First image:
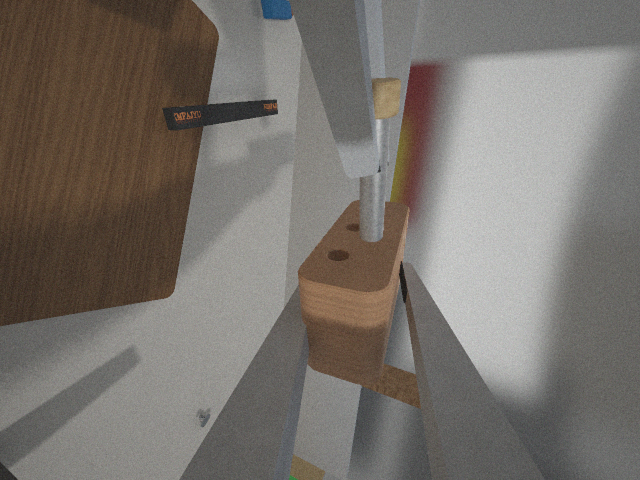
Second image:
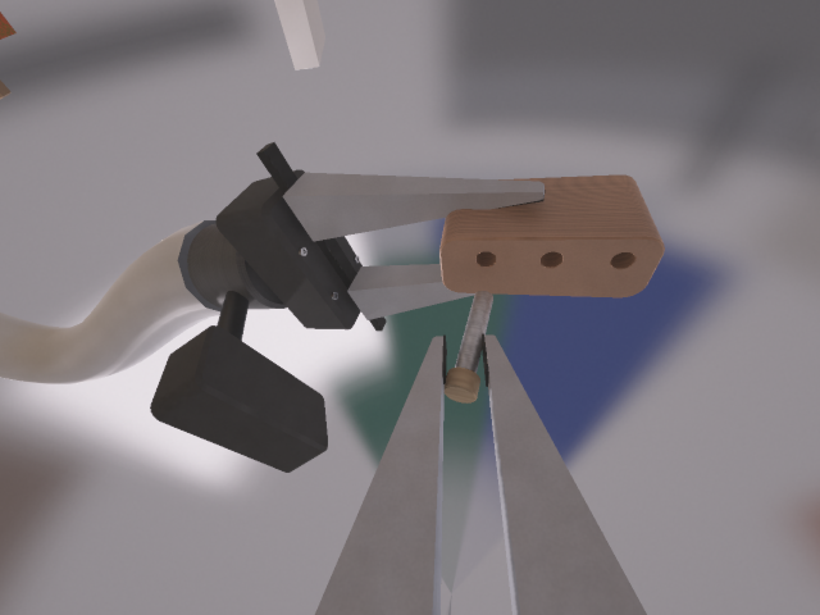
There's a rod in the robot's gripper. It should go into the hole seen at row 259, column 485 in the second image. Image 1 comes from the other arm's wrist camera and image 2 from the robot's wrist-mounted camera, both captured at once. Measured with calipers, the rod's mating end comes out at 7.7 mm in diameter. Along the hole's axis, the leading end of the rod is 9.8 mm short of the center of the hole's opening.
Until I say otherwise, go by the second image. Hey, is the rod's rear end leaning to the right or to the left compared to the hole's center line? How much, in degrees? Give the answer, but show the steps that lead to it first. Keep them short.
Tip at [483, 297]
30 mm back along its center line: [468, 358]
If it were straight, that would be at [480, 359]
The difference has a component of 12.0 px to the left
At about 2.86 px/mm, that's 12.0 / 2.86 = 4.2 mm
Its rear end leans asin(4.2 / 30) = 8° that way, so its tip points to the right
=> Left, 8 deg
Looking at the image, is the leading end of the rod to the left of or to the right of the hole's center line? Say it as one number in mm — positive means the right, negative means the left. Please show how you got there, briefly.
Tip at [483, 297], hole at [485, 259]
Gap along the axis ≈ 9.8 mm
Pushed straight in, it lands at [484, 280]
Its miss has a component of 0.0 px to the left
Scale that way ≈ 2.47 px/mm
Offset = 0.0 / 2.47 = 0.0 mm
=> 0.0
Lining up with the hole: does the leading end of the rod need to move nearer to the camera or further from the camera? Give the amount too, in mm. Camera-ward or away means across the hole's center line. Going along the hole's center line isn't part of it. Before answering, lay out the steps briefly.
The second image: tip at [483, 297], hole at [485, 259]
The first image: tip at [371, 235], hole at [338, 254]
Let g be the gap along the axis, d the offset away from the second image's camera, and s the offset to the right in the second image
s ≈ 0.0 mm
In the second image it looks 15.2 mm out along the axis: 0.66 g + 0.75 d = 15.2
In the first image it looks 6.5 mm out along the axis: 0.86 g - 0.17 d + 0.49 s = 6.5
Solving: g = 9.9 mm, d = 11.6 mm
=> Nearer, 11.6 mm
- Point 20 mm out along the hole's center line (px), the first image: [338, 202]
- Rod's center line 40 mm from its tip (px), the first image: [375, 103]
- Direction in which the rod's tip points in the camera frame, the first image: [0.08, 0.81, 0.58]
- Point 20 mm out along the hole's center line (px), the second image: [484, 296]
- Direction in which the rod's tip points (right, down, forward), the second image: [0.31, -0.75, 0.59]
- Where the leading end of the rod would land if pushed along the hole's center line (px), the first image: [369, 260]
